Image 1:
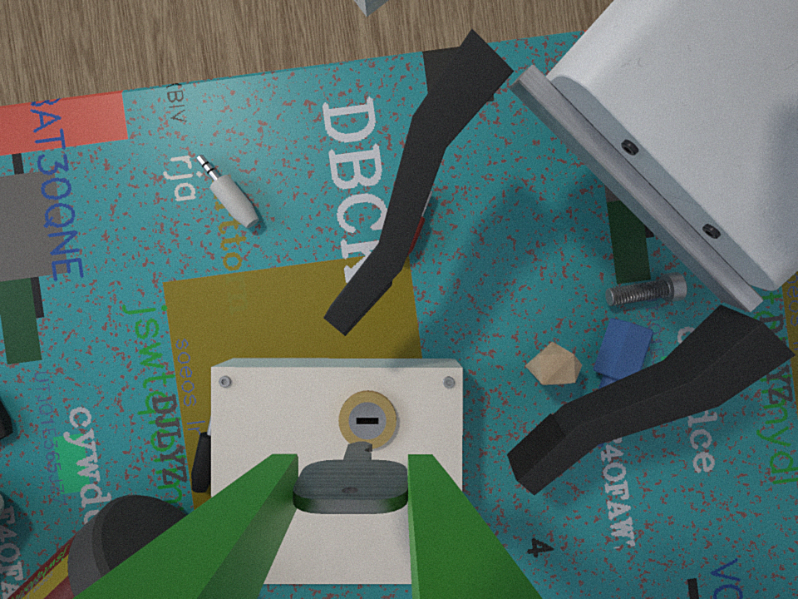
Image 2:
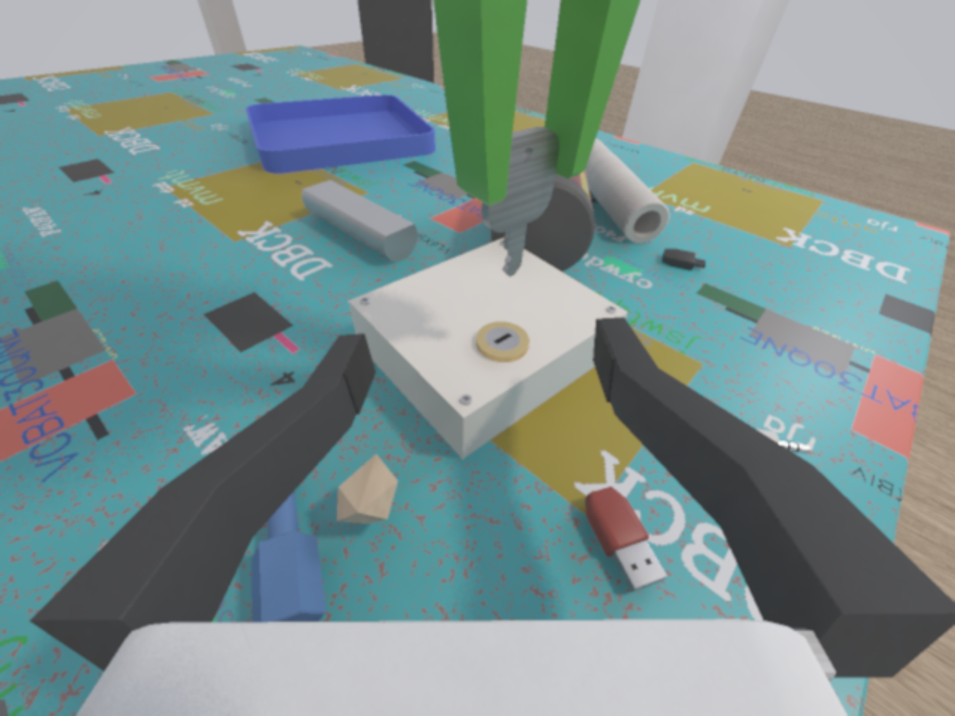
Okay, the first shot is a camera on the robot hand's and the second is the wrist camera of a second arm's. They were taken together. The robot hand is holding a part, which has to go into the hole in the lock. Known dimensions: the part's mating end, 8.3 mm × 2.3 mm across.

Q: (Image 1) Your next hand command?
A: It's lined up and straight, so slide it straight in.
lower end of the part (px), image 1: (361, 445)
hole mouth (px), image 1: (367, 420)
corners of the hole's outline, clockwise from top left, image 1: (356, 417), (378, 417), (378, 424), (356, 424)
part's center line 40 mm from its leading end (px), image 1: (350, 494)
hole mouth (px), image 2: (502, 338)
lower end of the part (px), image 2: (510, 274)
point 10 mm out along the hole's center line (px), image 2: (504, 319)
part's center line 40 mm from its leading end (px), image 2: (523, 159)
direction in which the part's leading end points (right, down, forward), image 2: [-0.04, 0.71, 0.71]
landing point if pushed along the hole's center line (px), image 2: (503, 338)
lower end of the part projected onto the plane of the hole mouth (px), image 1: (367, 420)
